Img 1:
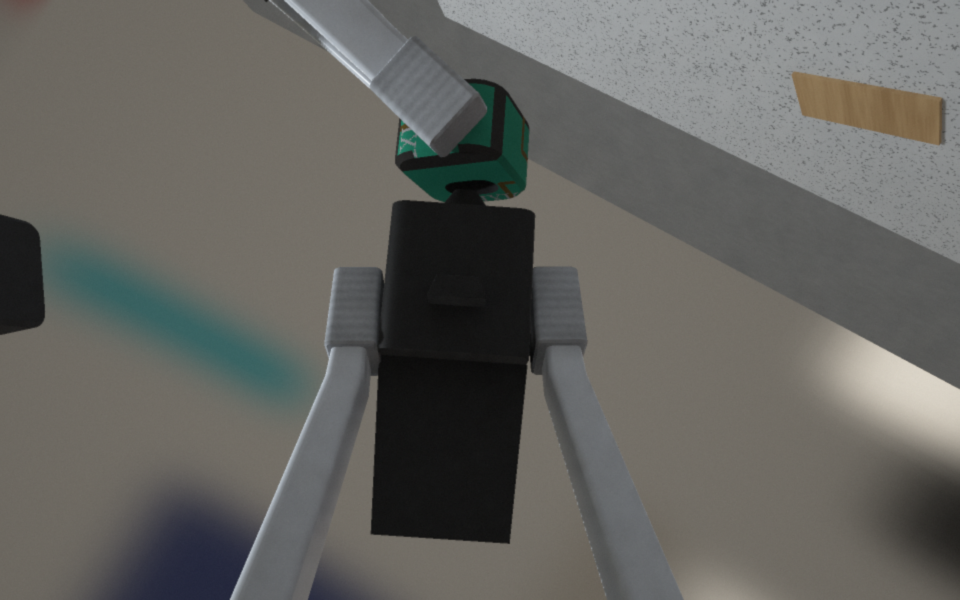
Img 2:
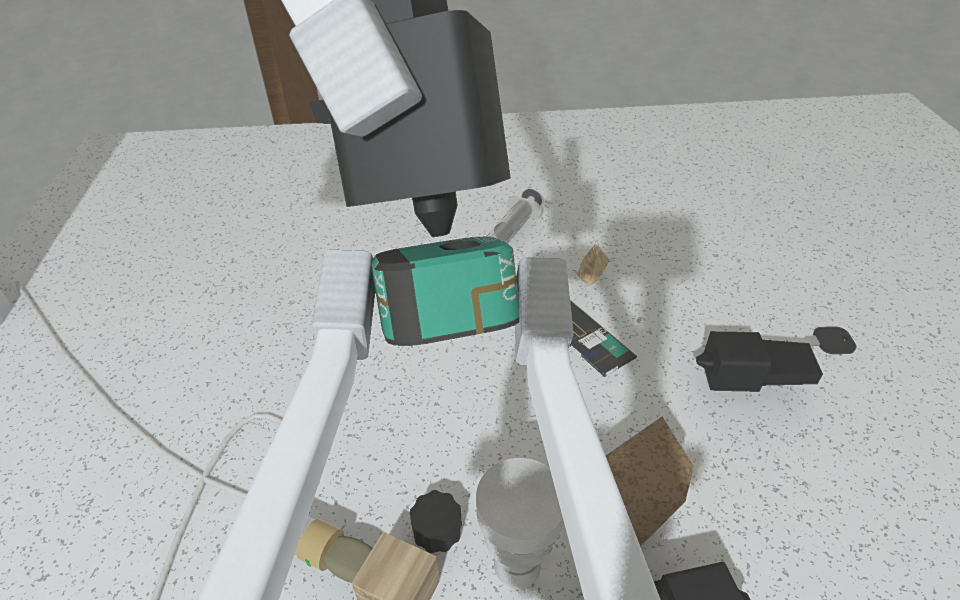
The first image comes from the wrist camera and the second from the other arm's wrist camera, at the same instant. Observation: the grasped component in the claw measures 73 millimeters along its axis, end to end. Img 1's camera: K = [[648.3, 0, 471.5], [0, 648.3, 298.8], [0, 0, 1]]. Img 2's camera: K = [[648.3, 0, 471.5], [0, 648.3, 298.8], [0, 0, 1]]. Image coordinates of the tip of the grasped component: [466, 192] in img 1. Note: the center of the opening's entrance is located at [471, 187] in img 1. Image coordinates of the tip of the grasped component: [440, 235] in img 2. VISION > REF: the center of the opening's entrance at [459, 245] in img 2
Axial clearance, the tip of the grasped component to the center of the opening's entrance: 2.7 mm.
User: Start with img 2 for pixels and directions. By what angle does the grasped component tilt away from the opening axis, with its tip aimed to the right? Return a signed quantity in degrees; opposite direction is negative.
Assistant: 1
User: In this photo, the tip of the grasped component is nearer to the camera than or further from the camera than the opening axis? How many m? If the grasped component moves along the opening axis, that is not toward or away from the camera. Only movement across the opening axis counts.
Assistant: 0.0002 m nearer
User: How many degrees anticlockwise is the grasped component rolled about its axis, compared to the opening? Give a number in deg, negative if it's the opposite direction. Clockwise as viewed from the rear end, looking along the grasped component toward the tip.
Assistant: -24
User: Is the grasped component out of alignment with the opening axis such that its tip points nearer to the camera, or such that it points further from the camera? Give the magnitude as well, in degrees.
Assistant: 1° nearer
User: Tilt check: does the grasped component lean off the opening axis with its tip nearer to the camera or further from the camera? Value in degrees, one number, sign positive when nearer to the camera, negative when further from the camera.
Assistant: 1
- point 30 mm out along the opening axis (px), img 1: [461, 314]
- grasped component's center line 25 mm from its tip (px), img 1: [458, 299]
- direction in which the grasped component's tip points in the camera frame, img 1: [0.07, -0.96, 0.26]
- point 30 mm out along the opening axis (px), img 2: [439, 96]
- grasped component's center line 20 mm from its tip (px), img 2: [424, 136]
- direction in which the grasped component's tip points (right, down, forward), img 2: [0.15, 0.97, 0.20]
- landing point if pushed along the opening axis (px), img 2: [442, 247]
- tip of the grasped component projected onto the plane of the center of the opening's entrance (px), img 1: [466, 181]
